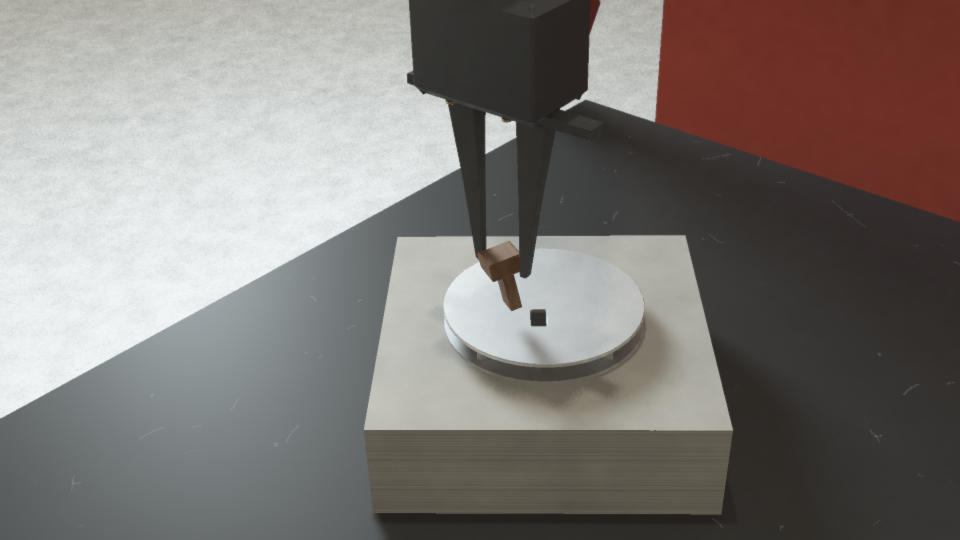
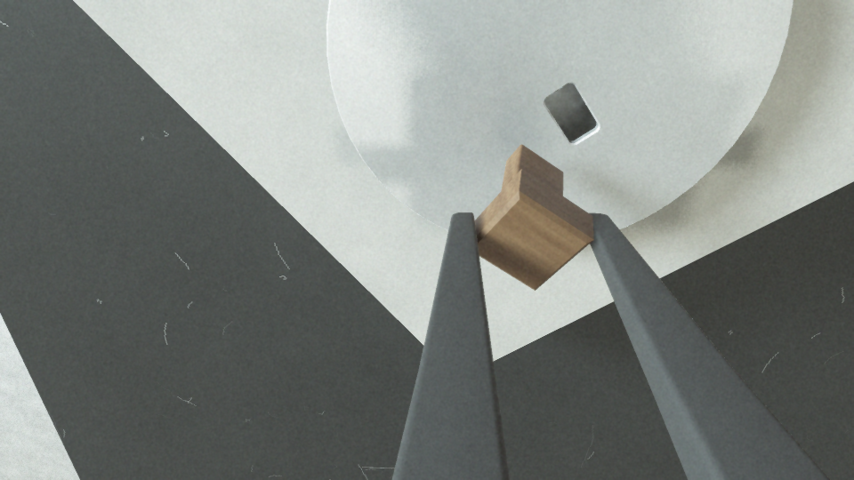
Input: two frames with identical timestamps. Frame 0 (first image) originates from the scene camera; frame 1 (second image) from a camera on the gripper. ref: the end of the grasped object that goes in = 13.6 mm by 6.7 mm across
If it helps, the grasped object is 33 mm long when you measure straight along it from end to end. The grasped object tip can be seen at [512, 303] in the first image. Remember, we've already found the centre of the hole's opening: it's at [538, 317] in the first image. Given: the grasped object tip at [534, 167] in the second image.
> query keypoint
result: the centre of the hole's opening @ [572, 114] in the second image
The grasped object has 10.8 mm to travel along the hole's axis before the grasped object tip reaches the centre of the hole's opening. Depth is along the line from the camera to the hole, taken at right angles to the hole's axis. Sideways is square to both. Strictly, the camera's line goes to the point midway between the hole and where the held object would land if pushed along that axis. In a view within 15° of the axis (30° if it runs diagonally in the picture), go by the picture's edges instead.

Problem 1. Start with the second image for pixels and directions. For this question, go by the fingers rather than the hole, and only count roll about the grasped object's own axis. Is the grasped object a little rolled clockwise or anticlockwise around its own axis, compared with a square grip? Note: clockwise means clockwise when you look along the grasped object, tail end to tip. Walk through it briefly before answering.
Across its tip, its midline runs from [513, 152] to [555, 181]
Square in the fingers, that would run from [508, 164] to [561, 170]
So it's rolled about 31° clockwise
So: Clockwise

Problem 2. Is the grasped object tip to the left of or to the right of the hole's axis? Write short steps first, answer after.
Tip at [534, 167], hole at [572, 114]
Gap along the axis ≈ 10.8 mm
Pushed straight in, it lands at [528, 149]
Its miss has a component of 54.3 px to the left
Scale that way ≈ 3.9 px/mm
Offset = 54.3 / 3.9 = 13.9 mm
So: Left

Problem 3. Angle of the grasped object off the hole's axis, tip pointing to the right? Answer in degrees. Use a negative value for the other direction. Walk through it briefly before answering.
Tip at [534, 167]
30 mm back along its center line: [528, 239]
If it were straight, that would be at [557, 230]
The difference has a component of 30.6 px to the left
At about 4.78 px/mm, that's 30.6 / 4.78 = 6.4 mm
Its tail end leans asin(6.4 / 30) = 12° that way, so its tip points to the right
So: 12

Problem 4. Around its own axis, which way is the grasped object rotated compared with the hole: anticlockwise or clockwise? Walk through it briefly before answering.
Across its tip, its midline runs from [513, 152] to [555, 181]
Matched to the hole, that would run from [520, 146] to [548, 187]
So it's rolled about 22° anticlockwise
So: Anticlockwise

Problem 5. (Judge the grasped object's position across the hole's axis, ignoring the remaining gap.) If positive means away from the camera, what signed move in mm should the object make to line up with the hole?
-3.6 mm
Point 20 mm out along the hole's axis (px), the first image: [538, 287]
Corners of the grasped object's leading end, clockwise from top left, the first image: [502, 300], [513, 296], [522, 307], [511, 311]
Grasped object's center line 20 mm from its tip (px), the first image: [504, 272]
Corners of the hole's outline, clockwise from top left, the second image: [542, 100], [572, 81], [600, 128], [571, 145]
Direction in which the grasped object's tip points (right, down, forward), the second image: [0.20, -0.61, 0.76]
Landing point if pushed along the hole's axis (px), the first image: [512, 319]

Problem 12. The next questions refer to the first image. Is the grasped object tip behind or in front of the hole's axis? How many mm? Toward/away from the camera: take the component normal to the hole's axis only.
1.9 mm in front

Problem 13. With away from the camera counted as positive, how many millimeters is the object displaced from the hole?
-1.9 mm
